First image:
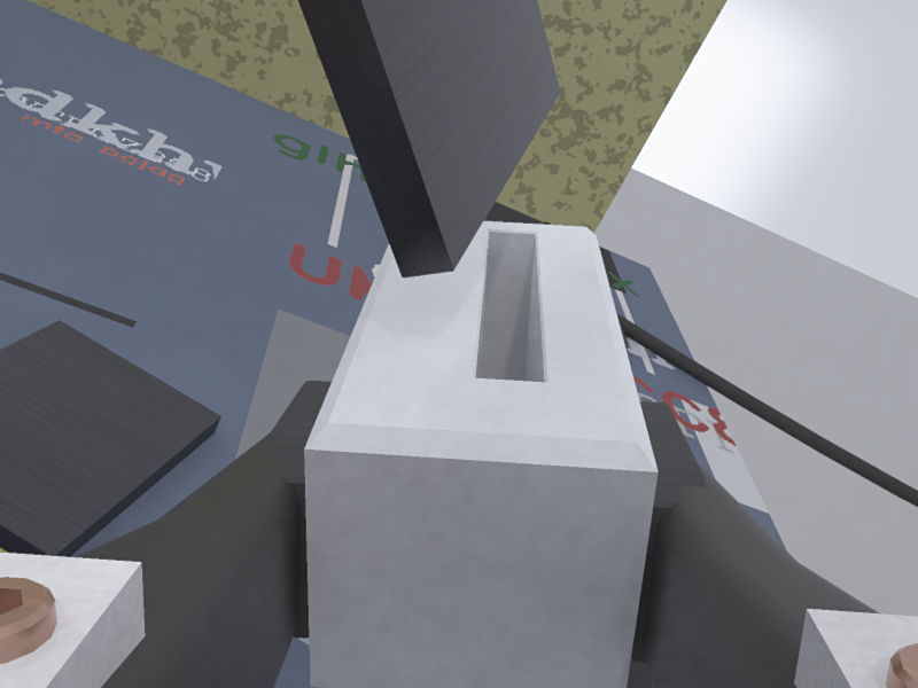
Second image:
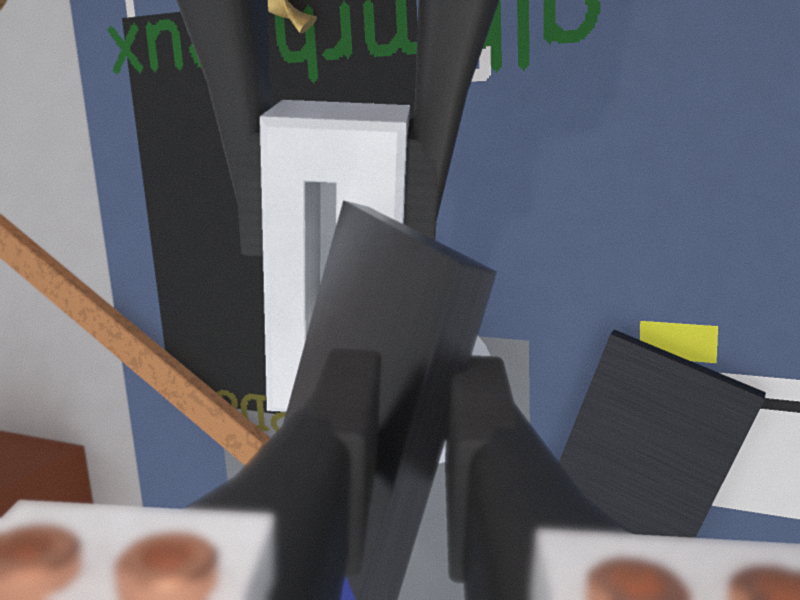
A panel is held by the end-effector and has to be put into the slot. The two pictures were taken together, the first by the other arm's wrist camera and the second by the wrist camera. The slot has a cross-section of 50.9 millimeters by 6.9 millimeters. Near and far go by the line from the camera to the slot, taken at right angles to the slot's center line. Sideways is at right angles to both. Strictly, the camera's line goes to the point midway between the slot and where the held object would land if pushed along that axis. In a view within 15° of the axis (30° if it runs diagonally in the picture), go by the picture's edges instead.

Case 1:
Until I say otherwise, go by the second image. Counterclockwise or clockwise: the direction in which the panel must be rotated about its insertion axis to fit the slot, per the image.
counterclockwise

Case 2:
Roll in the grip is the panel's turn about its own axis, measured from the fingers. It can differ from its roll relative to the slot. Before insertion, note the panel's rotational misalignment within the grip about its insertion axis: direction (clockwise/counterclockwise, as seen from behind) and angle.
Clockwise, 14°

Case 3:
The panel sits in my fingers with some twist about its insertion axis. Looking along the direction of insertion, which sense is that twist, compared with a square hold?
Clockwise

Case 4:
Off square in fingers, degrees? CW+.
+14°

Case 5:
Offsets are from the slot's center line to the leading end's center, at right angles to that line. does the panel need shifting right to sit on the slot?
no

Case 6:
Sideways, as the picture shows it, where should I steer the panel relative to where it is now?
Further left

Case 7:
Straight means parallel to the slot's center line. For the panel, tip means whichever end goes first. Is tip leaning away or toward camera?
away

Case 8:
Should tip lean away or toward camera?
toward

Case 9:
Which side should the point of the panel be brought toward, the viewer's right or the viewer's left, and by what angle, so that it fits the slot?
The viewer's right, 16°

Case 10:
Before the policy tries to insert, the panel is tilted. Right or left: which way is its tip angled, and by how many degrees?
Left, 16 degrees

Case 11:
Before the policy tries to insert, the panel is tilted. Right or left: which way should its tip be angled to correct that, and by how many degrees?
Right, 16 degrees
